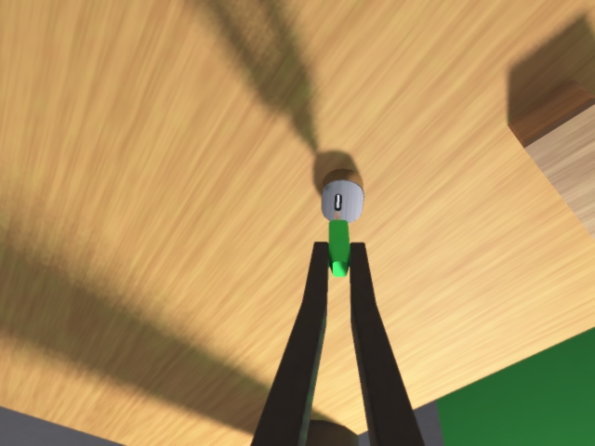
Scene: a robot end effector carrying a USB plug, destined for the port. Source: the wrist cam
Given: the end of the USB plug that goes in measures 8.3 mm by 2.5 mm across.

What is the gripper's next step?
Tilt the USB plug's back end 2° left and 3° away from the camera, pivoting on its tip. Twist it 2° clockwise, as seen from its back end. Shift the USB plug 0.7 mm toward the camera. Then push it straight in.

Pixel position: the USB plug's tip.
(337,219)

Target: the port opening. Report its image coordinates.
(338,202)

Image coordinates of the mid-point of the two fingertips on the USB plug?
(339,255)

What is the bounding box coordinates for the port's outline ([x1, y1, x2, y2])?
[334, 193, 342, 211]

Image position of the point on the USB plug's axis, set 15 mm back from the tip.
(338,244)

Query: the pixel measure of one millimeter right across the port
2.4

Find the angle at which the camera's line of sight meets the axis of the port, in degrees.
37

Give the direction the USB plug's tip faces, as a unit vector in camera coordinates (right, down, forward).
[0.06, -0.60, 0.79]

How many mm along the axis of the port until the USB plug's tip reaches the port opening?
10.1 mm

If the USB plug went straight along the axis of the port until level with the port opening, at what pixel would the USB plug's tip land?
(338,203)

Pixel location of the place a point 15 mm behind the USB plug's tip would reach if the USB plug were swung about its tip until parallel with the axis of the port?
(337,245)

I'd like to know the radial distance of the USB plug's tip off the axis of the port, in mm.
0.7
